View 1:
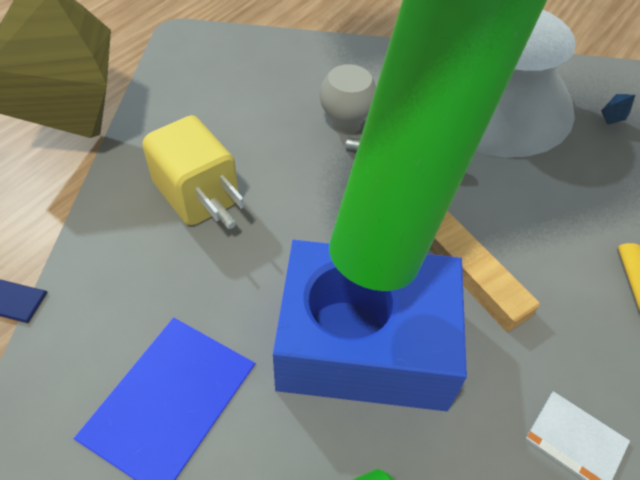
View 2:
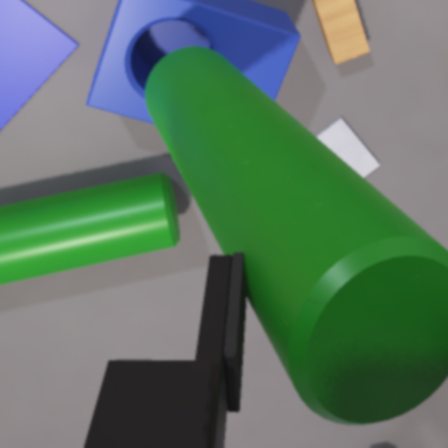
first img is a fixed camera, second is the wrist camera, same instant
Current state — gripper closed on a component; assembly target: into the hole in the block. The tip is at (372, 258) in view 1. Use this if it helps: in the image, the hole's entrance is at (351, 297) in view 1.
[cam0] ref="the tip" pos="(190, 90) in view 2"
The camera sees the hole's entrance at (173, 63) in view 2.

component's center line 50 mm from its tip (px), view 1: (417, 141)
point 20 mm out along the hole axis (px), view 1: (355, 268)
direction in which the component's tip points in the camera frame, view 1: [-0.20, 0.69, 0.69]
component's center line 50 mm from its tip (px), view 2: (233, 143)
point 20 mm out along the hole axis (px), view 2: (174, 83)
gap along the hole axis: 25.1 mm
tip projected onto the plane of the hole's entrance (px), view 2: (188, 64)
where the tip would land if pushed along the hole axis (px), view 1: (365, 296)

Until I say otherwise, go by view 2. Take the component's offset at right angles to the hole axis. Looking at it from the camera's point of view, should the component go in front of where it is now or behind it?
front

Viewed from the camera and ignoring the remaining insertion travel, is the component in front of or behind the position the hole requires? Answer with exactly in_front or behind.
behind

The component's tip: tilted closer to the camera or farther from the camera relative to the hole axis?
farther

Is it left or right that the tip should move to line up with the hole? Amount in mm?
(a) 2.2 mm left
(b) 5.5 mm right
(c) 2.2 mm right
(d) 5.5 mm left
d

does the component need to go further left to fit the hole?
yes

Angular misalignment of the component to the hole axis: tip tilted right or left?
left

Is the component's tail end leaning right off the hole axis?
yes

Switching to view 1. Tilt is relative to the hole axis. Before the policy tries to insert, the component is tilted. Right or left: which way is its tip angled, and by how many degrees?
Left, 8 degrees

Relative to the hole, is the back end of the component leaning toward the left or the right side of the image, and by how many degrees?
Toward the right side, 8 degrees
